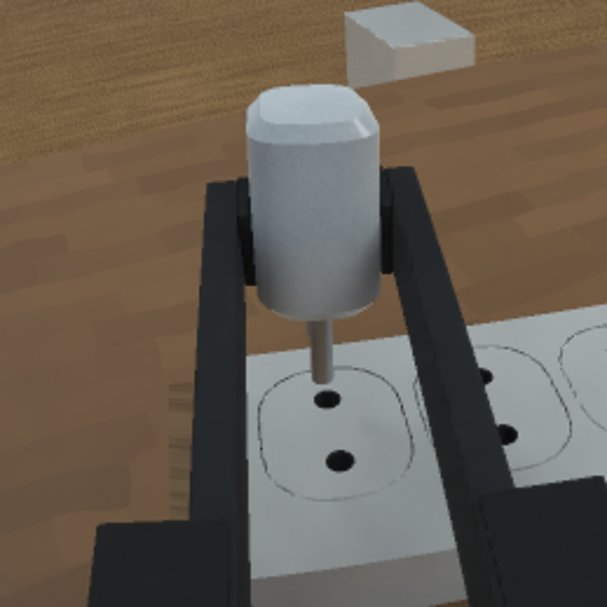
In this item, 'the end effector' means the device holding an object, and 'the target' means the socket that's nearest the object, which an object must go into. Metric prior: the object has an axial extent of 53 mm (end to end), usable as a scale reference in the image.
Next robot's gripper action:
Swing the object's top 10.8° to the near side, pivoting on its tip. Twist it 3.6° counterclockwise, as seen from its top. Shift the object 1.9 mm right and 3.9 mm to the near side. Then slide it straight in.
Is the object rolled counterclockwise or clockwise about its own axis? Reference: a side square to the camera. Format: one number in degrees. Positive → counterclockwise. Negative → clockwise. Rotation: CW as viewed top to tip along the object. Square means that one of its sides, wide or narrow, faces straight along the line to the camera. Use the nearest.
2.6
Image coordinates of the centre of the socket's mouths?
x=333, y=429
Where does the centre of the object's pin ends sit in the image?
x=319, y=356
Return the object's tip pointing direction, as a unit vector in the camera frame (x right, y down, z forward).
[0.04, 0.94, 0.35]
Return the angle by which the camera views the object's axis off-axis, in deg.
59.5
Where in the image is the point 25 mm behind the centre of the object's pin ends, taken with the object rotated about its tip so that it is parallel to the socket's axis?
x=312, y=257
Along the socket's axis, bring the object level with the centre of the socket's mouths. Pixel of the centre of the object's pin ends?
x=323, y=417
